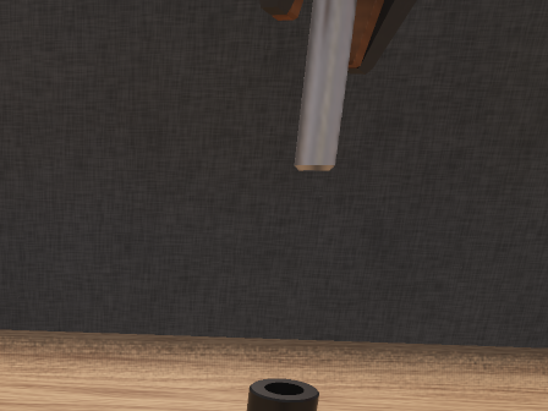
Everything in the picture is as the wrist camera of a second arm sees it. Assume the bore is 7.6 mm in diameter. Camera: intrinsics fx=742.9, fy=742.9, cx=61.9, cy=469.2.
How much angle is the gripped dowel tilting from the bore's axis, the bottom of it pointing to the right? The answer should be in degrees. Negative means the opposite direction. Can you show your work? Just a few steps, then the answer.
Bottom at [313, 170]
20 mm back along its center line: [329, 44]
If it were straight, that would be at [331, 43]
The difference has a component of 1.6 px to the left
At about 6.2 px/mm, that's 1.6 / 6.2 = 0.3 mm
Its back end leans asin(0.3 / 20) = 1° that way, so its bottom points to the right
=> 1
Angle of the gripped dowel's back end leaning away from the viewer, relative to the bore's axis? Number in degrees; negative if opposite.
5
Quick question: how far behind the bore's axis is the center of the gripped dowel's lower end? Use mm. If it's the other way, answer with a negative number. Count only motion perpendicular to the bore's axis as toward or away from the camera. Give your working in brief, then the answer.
Bottom at [313, 170], bore at [284, 388]
Gap along the axis ≈ 39.8 mm
Pushed straight in, it lands at [285, 380]
Its miss has a component of 8.4 px away from the viewer
Scale that way ≈ 1.6 px/mm
Offset = 8.4 / 1.6 = 5.2 mm
=> 5.2
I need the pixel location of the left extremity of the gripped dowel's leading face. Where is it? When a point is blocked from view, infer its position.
[298, 170]
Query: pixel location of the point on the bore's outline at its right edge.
[304, 390]
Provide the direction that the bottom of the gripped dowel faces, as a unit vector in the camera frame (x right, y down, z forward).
[-0.01, 0.93, 0.36]
